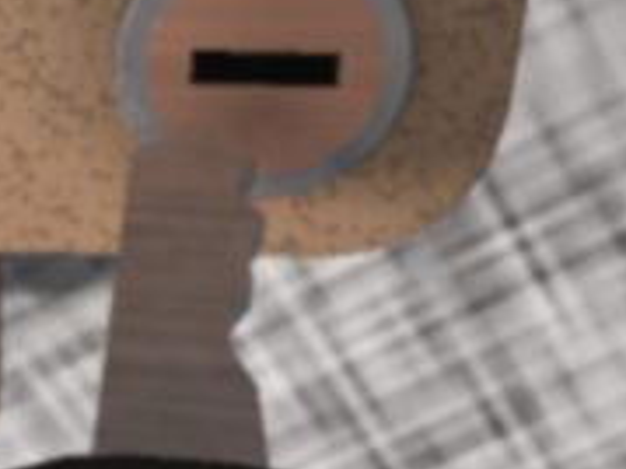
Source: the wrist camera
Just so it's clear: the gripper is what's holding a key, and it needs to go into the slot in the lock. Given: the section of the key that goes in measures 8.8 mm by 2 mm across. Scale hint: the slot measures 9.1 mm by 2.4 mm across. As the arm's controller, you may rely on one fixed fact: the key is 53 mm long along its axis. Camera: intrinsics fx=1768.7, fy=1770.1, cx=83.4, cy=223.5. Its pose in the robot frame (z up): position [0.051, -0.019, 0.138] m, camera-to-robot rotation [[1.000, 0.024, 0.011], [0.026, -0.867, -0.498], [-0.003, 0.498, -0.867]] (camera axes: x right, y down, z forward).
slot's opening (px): (265, 68)
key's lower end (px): (207, 140)
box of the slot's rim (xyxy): [189, 48, 341, 88]
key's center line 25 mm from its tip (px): (185, 435)
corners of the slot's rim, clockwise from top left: (191, 48), (341, 52), (338, 88), (189, 84)
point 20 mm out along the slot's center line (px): (298, 233)
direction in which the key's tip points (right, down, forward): [0.10, -0.61, 0.79]
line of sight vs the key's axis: 35 deg
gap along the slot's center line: 4.2 mm
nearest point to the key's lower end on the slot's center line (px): (271, 98)
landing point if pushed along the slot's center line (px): (203, 109)
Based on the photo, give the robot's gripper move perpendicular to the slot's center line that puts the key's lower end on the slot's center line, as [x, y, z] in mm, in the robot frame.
[3.6, 2.9, 0.0]
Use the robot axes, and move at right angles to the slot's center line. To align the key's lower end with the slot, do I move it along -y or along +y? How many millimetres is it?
+y, 2.9 mm
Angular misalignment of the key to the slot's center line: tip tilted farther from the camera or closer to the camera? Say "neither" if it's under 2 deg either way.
closer
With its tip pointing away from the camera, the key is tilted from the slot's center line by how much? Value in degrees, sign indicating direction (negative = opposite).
-7
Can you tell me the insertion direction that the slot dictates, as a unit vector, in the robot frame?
[0.00, 0.00, -1.00]
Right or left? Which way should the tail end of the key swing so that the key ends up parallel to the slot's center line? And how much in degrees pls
right, 7 deg
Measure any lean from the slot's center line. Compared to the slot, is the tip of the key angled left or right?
Right.
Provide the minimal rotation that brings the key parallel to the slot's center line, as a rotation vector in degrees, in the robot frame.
[-8, 5, 0]
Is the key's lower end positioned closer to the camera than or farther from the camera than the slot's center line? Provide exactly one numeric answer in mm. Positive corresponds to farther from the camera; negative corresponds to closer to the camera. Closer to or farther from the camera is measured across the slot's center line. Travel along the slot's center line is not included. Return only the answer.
2.0
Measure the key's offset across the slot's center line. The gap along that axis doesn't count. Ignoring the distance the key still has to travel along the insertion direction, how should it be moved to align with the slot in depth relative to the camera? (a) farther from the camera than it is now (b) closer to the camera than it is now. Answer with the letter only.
b
